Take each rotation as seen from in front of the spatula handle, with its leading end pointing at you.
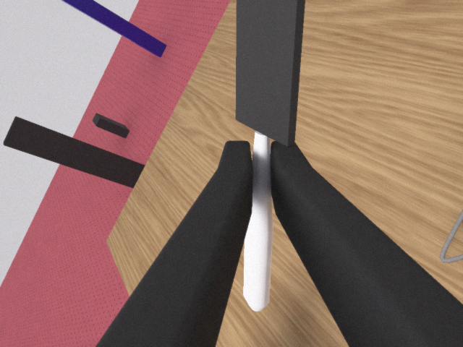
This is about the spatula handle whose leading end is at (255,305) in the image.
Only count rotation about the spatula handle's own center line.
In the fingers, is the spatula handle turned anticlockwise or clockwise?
Clockwise

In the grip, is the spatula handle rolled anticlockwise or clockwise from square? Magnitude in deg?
Clockwise, 28.9°
